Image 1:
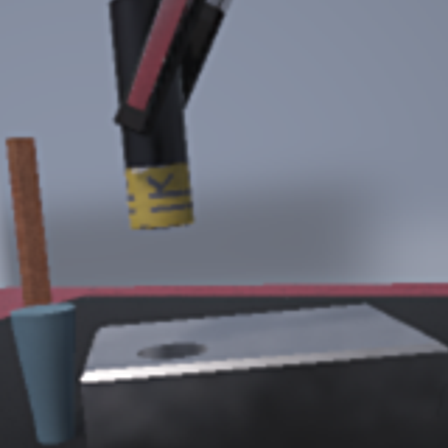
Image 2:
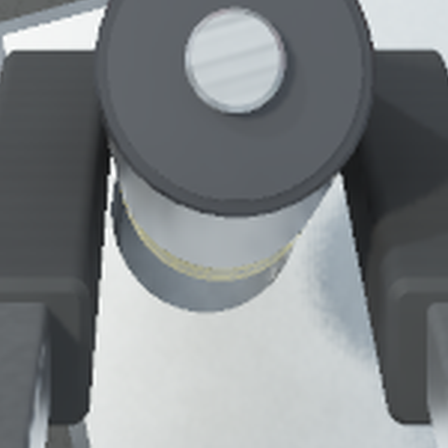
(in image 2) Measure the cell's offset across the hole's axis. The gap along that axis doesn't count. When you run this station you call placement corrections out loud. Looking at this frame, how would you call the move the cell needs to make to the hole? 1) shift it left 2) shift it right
1
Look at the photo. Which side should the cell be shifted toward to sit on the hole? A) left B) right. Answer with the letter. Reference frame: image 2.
A
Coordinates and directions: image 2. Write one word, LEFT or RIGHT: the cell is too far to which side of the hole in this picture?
RIGHT
